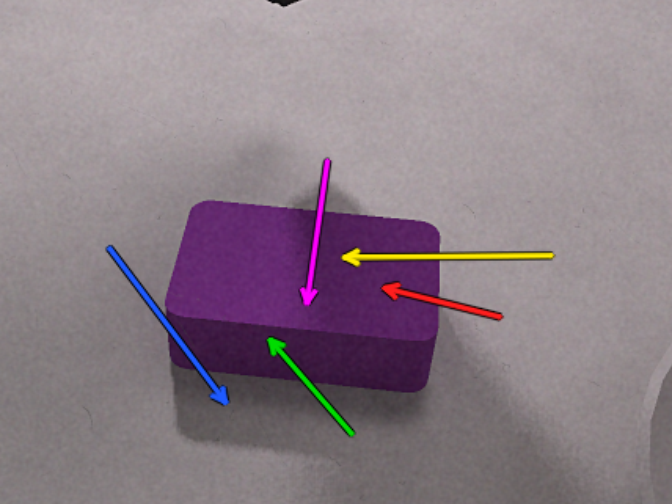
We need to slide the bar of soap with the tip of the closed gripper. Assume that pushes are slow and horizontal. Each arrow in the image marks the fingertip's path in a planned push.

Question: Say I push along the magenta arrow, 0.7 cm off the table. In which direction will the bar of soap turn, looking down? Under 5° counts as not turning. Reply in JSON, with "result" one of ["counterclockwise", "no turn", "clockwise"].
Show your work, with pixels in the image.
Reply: The push goes from [327, 161] to [307, 302].
In the image, it goes mostly down.
The center of mass is at [306, 293]. Projected to the push's height, it's at [305, 303].
The push's line passes through the center of mass.
Pushing down, through the center of mass, slides it with almost no turn.
Answer: {"result": "no turn"}
